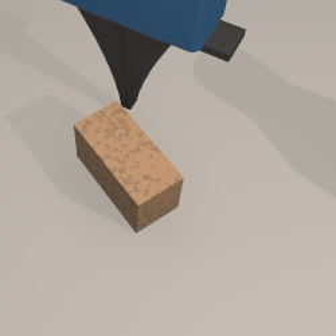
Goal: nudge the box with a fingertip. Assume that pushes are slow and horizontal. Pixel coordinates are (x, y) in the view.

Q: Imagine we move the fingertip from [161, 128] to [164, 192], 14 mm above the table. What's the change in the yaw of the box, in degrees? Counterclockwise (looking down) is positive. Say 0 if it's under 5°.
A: -19
